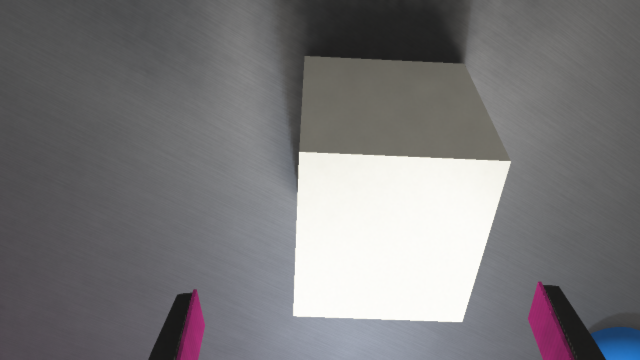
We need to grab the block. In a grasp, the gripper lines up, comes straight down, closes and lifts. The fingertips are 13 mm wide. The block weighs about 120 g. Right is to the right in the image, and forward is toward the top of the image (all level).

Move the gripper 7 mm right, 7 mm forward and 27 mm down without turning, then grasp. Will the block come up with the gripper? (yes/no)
yes
